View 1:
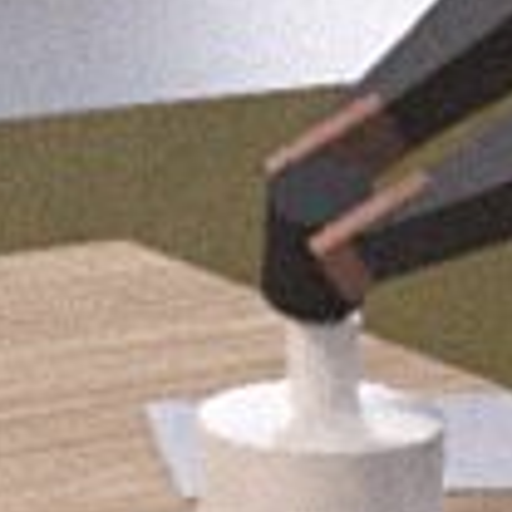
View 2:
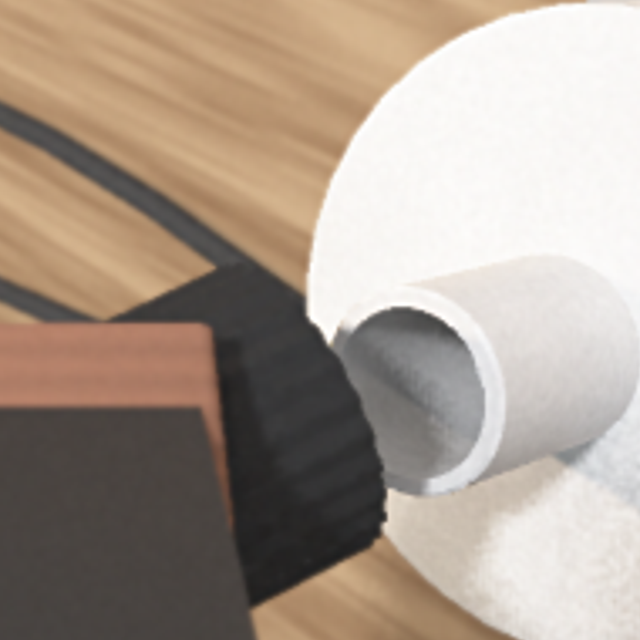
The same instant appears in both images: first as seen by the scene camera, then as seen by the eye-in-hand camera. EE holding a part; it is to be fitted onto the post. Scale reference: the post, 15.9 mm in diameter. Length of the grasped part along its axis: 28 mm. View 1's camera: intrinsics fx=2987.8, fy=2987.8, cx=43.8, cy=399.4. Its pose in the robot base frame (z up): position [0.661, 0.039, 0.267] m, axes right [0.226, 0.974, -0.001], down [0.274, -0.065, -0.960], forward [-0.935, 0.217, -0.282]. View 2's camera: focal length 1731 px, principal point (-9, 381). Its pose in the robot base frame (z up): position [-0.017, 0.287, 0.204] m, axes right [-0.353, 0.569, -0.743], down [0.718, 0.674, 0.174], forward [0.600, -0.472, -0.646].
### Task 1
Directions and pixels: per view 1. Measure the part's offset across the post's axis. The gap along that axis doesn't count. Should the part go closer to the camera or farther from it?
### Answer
Farther
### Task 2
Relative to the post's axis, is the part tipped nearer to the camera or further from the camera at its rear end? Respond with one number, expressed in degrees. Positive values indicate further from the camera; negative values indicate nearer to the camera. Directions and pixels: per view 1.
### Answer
-28.9
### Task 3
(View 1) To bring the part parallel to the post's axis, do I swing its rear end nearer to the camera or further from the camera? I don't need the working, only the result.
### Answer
Further
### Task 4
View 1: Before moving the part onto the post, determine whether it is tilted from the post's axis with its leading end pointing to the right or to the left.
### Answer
Left
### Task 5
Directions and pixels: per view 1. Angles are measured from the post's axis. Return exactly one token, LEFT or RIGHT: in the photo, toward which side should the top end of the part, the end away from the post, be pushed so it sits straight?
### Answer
LEFT
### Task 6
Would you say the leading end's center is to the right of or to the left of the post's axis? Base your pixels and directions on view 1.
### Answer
Left
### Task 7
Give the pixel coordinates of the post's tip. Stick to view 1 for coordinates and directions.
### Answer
(324, 316)
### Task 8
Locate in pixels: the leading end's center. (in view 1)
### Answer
(313, 287)
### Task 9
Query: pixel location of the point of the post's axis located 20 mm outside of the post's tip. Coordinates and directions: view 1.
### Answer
(326, 228)
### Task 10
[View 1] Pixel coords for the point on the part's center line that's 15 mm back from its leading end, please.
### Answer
(317, 237)
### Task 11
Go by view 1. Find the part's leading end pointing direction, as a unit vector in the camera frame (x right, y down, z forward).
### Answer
[0.01, 0.70, 0.71]
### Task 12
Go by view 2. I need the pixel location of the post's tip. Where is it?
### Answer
(408, 393)
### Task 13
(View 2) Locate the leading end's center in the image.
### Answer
(292, 407)
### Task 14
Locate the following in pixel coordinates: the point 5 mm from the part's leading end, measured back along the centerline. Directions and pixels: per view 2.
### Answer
(235, 435)
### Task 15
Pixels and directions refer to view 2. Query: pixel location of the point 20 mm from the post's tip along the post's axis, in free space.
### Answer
(232, 446)
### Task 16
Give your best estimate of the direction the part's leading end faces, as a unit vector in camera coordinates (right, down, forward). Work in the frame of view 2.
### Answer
[0.88, -0.41, 0.23]
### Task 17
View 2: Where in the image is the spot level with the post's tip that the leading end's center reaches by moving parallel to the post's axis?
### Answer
(354, 389)
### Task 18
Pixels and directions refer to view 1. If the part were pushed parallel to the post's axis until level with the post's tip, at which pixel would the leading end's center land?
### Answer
(312, 320)
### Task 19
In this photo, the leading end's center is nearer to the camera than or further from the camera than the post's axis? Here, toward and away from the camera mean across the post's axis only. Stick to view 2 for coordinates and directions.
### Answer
Further
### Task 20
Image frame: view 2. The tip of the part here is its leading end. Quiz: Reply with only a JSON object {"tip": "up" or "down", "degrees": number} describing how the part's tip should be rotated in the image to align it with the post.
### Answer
{"tip": "down", "degrees": 9.2}
